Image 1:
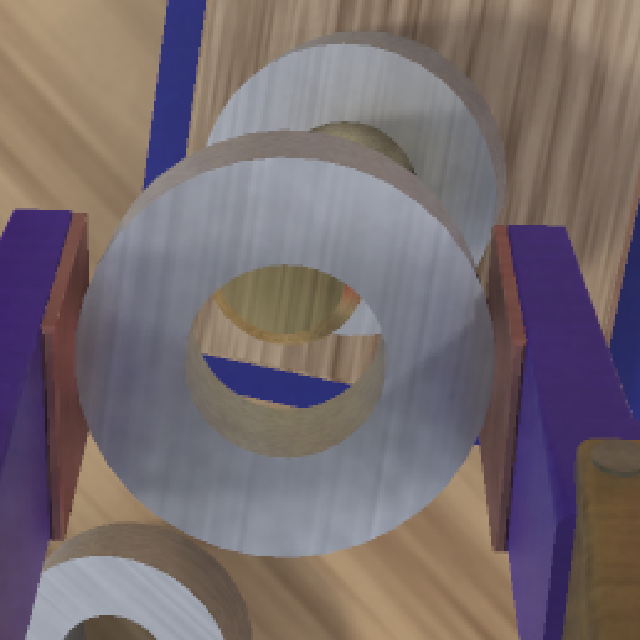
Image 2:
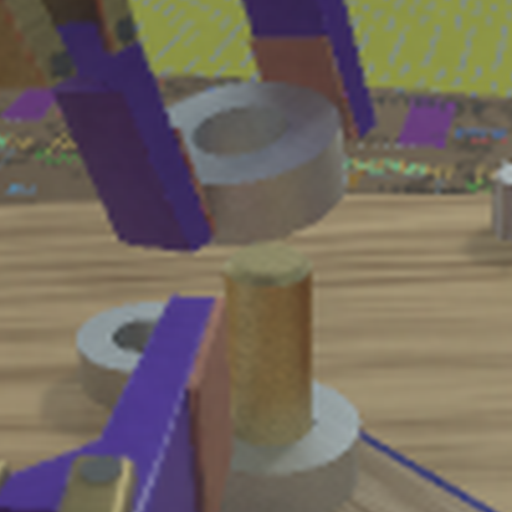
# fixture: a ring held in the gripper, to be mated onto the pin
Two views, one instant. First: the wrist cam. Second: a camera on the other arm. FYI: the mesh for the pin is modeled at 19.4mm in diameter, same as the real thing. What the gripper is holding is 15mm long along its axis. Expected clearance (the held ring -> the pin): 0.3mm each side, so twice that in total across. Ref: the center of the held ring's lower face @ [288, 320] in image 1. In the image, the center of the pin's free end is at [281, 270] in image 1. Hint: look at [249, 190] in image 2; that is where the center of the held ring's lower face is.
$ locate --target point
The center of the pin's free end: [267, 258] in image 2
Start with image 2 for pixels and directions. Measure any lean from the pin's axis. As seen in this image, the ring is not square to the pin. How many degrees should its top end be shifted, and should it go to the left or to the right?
7 degrees, to the right
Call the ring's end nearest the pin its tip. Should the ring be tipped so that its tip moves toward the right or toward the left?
Its tip should move toward the left.
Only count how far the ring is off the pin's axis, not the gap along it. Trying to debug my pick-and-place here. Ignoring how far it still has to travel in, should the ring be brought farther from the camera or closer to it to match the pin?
Farther
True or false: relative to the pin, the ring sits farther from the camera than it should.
False
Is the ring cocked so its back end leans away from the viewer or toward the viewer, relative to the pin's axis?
toward
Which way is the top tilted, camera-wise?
Toward the camera.
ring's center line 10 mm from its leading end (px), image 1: [286, 348]
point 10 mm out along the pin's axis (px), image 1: [261, 293]
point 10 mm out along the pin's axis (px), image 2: [267, 216]
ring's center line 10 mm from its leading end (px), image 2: [243, 149]
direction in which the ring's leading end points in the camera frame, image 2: [0.05, 0.80, 0.60]
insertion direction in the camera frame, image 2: [-0.06, 0.88, 0.47]
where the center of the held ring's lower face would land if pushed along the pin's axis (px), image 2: [251, 264]
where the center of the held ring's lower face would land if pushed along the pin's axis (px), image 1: [320, 278]
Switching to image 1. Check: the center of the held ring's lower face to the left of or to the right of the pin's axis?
right
